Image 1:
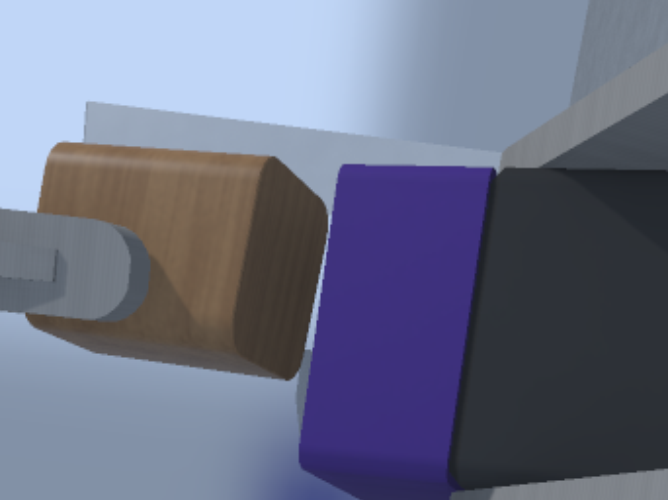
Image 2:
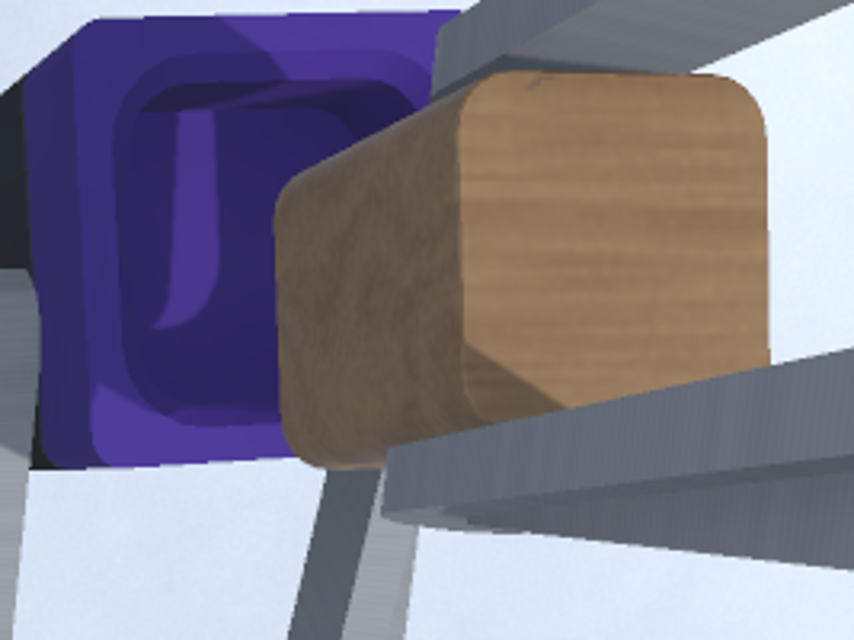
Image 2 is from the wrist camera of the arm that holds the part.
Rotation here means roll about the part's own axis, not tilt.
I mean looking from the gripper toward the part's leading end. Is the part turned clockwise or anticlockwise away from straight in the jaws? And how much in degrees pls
anticlockwise, 9°
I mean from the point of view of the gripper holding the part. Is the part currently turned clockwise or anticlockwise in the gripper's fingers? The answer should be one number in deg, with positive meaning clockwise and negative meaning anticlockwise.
-9
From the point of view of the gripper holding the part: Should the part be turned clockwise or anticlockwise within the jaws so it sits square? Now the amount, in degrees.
clockwise, 9°
